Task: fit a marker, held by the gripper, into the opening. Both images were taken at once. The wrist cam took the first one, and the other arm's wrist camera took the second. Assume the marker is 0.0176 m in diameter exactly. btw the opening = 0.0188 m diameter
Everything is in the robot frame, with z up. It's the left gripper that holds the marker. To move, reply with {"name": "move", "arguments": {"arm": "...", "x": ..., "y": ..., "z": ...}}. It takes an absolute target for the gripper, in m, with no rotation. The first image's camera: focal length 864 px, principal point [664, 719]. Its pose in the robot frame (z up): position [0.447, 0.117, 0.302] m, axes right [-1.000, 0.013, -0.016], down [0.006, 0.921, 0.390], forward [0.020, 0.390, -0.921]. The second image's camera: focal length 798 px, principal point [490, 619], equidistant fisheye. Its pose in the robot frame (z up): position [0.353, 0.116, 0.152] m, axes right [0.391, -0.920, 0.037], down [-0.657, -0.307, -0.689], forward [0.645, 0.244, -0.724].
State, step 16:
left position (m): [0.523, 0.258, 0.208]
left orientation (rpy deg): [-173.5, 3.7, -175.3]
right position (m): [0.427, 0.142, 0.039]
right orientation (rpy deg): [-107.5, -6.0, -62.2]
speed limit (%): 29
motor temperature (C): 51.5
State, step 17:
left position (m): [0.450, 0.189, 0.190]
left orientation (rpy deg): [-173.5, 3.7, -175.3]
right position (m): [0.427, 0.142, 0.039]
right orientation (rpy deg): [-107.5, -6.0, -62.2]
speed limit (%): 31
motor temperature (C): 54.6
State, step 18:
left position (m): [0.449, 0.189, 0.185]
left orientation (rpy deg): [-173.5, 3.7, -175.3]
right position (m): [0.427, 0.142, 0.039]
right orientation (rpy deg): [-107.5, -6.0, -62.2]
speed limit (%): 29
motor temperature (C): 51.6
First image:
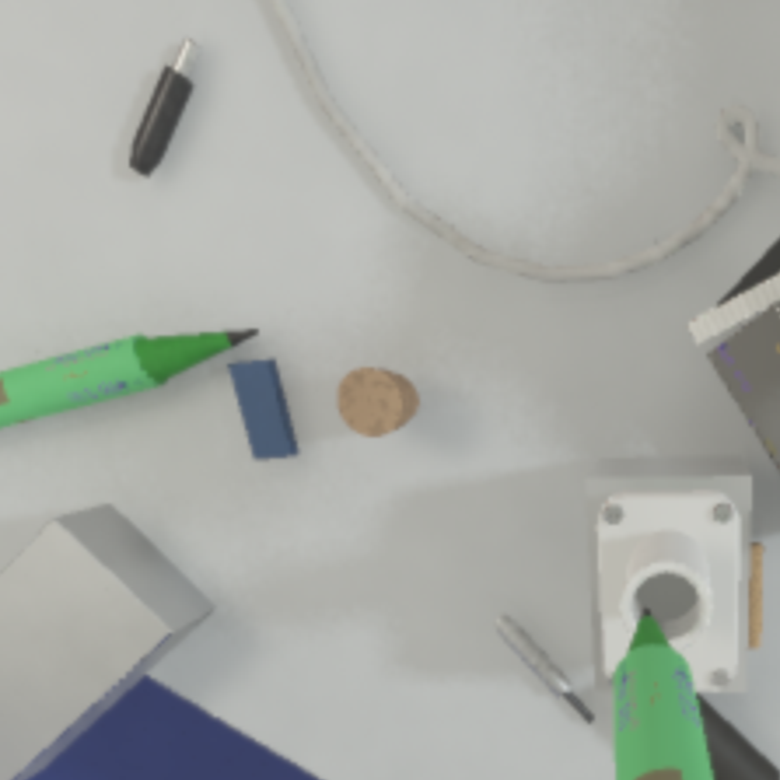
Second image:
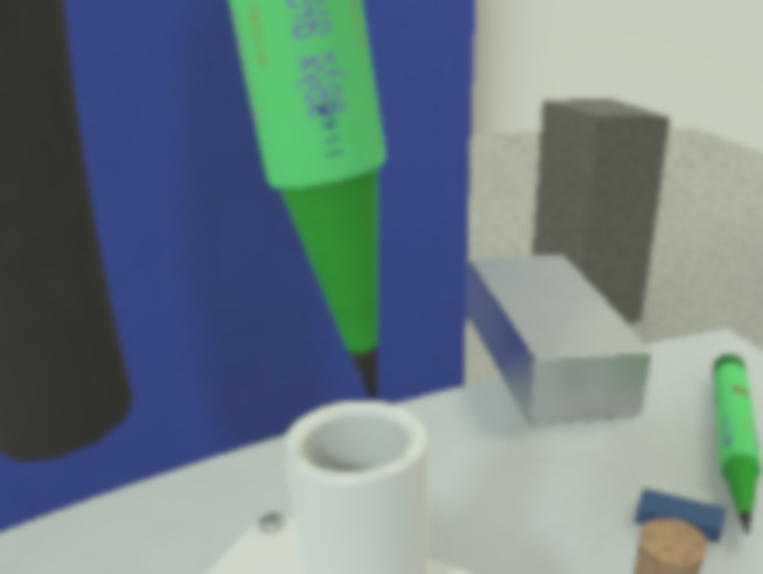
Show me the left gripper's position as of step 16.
[0.523, 0.258, 0.208]

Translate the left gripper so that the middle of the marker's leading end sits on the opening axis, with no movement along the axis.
{"name": "move", "arguments": {"arm": "left", "x": 0.444, "y": 0.190, "z": 0.185}}
